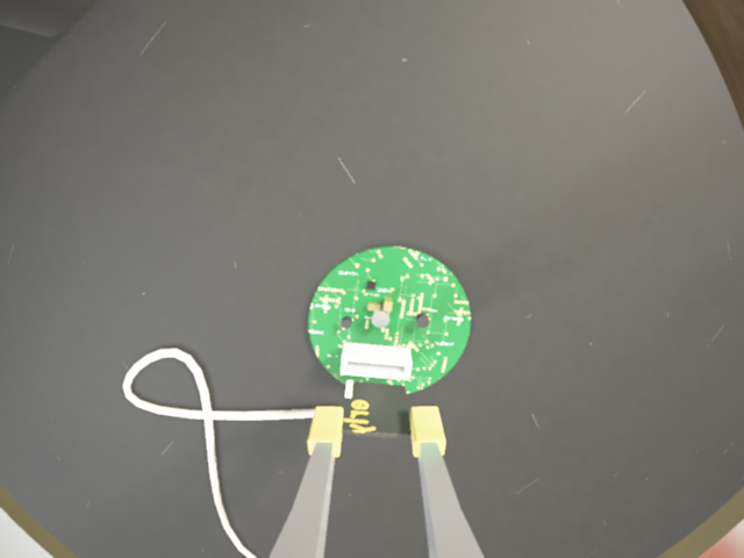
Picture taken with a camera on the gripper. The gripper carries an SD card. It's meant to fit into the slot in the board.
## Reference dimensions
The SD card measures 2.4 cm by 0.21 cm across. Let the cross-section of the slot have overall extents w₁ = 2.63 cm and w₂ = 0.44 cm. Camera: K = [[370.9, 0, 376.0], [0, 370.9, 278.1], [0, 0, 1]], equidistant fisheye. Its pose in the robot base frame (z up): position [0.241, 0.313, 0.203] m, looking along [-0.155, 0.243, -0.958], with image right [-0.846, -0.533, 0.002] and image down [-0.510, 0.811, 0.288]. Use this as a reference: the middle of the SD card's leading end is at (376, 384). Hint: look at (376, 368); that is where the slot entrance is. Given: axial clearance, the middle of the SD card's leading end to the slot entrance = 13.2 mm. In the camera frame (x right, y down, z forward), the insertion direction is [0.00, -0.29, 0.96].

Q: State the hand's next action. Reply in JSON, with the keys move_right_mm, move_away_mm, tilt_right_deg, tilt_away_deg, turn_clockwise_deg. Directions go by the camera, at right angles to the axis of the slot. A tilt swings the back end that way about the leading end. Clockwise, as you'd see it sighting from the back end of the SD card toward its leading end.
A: {"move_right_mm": 0.0, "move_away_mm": -0.2, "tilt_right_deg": 0, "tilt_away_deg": 0, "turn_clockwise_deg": 0}
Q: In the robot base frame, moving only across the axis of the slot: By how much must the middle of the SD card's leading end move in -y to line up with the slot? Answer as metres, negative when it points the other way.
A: 0.000
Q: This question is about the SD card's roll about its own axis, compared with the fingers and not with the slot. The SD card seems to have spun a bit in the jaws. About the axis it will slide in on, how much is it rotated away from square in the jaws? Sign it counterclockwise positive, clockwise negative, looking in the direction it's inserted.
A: -5.9°
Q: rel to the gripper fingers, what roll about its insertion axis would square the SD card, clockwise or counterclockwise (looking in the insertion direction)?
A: counterclockwise
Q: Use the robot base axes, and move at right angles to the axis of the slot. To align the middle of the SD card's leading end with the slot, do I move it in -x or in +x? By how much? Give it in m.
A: 0.000 m
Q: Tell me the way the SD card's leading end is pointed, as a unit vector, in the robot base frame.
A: [0.00, 0.00, -1.00]
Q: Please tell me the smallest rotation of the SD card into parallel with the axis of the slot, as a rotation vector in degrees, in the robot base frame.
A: [0, 0, 0]
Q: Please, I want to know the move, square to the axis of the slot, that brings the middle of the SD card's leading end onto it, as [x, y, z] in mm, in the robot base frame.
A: [0.1, -0.1, 0.0]
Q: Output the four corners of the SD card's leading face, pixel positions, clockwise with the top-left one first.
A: (347, 380), (405, 385), (404, 389), (346, 384)
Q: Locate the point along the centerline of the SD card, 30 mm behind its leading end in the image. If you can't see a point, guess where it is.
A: (376, 431)
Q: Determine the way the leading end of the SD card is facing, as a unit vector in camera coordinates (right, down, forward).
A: [-0.01, -0.29, 0.96]
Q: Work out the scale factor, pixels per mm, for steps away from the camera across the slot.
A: 1.9
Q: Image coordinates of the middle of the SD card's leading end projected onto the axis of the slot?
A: (376, 384)
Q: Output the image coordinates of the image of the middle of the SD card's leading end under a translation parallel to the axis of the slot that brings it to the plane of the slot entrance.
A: (376, 368)
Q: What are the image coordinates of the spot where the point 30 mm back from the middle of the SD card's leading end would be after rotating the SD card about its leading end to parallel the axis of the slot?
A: (376, 431)
